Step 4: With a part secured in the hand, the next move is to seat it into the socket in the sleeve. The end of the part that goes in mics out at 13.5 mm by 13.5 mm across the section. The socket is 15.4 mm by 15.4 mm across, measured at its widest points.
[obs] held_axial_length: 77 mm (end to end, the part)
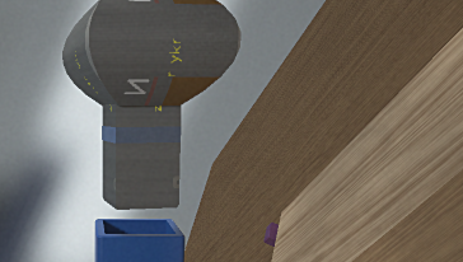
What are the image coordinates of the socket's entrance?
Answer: [137, 226]
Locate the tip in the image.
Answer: [138, 203]
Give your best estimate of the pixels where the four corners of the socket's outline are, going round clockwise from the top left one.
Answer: [102, 219], [166, 219], [176, 234], [104, 234]
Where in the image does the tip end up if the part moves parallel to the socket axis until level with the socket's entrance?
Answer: [138, 231]
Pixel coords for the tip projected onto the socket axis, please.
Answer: [137, 200]
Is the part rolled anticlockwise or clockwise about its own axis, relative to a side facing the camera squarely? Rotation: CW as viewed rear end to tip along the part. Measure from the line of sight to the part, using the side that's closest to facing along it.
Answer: Anticlockwise
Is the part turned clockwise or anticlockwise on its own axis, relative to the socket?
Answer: Anticlockwise
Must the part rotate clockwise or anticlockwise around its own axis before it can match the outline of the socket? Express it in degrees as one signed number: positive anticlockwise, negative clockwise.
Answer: -10
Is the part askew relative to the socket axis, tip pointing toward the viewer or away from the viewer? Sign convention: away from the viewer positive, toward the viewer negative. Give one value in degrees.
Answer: -1
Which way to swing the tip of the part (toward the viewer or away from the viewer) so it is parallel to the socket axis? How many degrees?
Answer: Away, 1 degree
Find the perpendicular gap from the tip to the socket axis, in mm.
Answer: 4.8 mm
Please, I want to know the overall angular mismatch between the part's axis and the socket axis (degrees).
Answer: 1 degree
